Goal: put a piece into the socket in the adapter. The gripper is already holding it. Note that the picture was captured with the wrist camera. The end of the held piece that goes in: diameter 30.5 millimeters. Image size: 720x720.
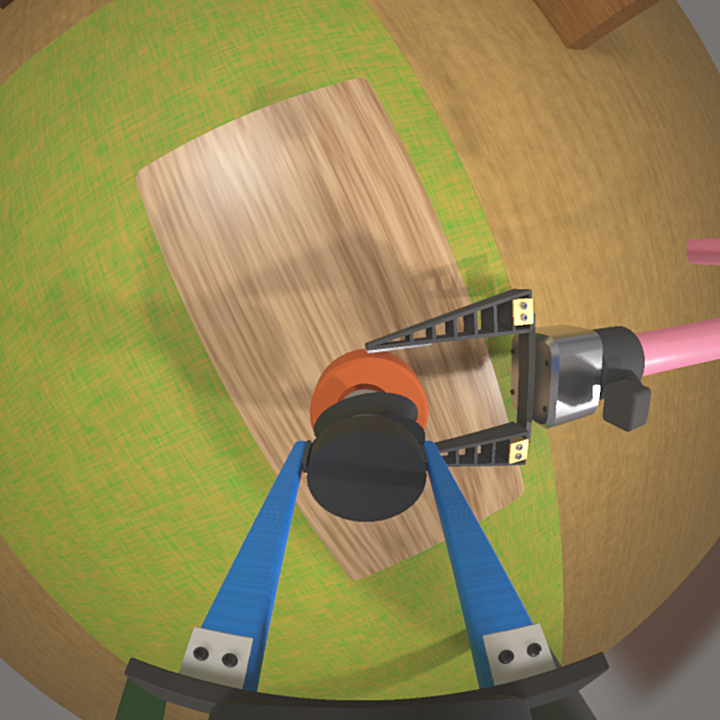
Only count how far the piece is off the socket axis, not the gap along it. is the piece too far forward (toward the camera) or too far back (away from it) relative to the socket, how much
too far forward, 3.8 mm

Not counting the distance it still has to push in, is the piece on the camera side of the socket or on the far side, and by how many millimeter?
On the camera side, 3.8 mm.

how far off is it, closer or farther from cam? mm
closer, 3.8 mm

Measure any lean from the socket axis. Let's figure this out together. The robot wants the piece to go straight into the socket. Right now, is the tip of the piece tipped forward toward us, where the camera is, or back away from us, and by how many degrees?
Forward toward us, 5.1 degrees.

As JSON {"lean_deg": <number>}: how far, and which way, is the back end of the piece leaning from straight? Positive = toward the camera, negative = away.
{"lean_deg": -5.1}

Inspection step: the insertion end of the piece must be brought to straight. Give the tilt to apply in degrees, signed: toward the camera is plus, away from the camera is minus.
-5.1°
